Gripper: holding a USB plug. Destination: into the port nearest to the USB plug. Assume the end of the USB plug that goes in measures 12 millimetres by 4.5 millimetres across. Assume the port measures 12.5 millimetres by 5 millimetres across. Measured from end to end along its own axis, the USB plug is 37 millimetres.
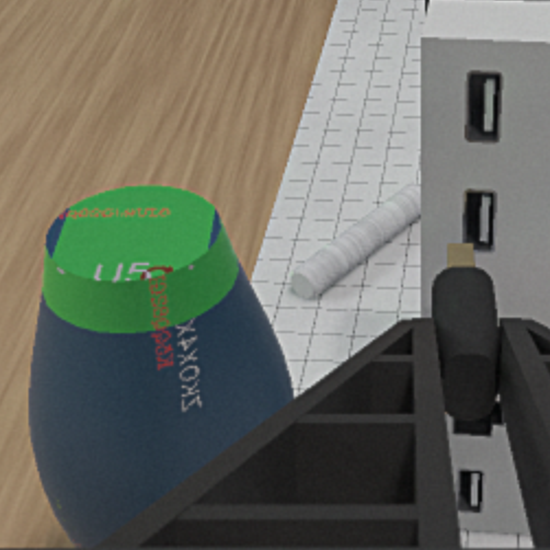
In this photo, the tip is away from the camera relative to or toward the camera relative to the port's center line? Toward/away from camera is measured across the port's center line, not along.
away
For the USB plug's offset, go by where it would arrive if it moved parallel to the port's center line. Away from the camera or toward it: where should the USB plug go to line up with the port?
Toward it
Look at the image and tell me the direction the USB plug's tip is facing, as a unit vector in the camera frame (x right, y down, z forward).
[0.00, -0.49, 0.87]
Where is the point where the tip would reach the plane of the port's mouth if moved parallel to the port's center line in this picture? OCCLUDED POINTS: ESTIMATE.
(462, 247)
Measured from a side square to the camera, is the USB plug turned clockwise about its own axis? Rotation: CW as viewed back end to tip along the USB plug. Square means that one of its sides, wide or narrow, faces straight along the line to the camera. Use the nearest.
yes
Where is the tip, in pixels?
(459, 272)
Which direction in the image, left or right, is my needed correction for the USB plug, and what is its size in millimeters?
Right, 2.4 mm
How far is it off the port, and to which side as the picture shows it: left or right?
2.4 mm to the left
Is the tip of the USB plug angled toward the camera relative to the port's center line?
no
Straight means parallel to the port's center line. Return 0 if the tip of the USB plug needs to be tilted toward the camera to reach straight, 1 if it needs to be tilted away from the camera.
0
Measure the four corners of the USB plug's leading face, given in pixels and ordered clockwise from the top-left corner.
(447, 242), (473, 242), (471, 302), (446, 302)
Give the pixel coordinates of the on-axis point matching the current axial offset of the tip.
(476, 246)
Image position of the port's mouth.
(479, 221)
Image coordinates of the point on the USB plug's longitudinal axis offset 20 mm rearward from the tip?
(464, 330)
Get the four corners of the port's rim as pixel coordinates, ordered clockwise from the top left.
(466, 191), (494, 192), (492, 251), (464, 249)
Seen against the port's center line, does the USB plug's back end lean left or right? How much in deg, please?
right, 6 deg
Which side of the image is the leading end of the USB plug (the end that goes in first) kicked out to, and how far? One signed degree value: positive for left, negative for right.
6°
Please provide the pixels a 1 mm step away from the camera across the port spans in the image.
4.7
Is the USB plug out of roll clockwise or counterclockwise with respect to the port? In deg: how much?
0 deg
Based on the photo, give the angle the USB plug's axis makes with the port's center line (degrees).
10 deg
